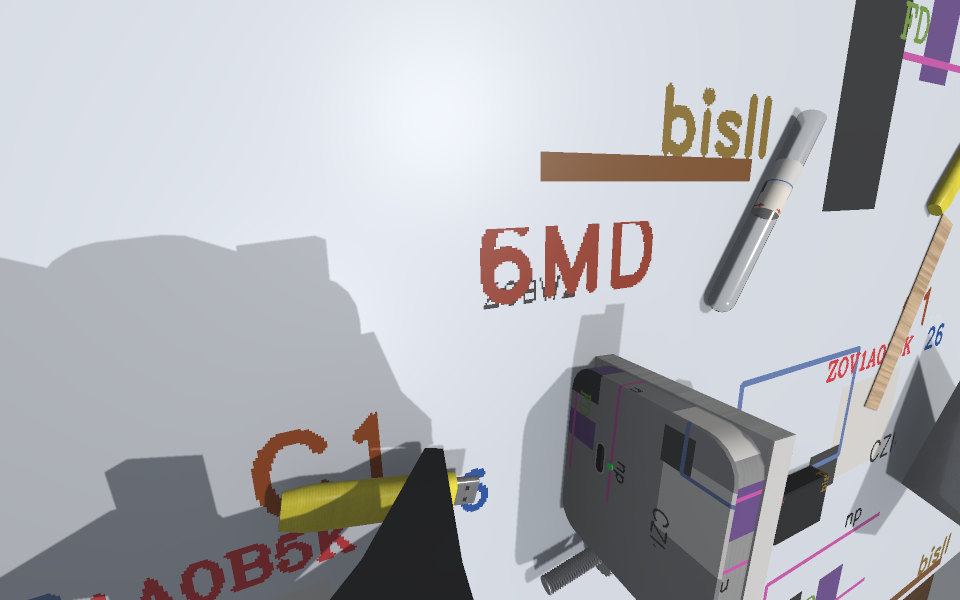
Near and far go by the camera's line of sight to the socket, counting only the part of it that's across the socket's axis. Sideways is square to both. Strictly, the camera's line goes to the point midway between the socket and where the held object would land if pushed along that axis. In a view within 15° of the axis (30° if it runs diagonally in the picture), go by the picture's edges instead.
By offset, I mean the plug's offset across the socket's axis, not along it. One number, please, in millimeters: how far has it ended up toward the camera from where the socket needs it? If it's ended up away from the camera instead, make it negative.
-8.9 mm

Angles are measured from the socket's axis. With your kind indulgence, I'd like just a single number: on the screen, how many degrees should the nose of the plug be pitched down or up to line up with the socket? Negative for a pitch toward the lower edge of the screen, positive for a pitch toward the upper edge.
+7°

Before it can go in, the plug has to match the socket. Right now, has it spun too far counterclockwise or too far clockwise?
clockwise

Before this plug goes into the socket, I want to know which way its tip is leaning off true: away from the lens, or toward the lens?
Away from the lens

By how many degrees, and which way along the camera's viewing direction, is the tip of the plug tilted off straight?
4° away from the camera
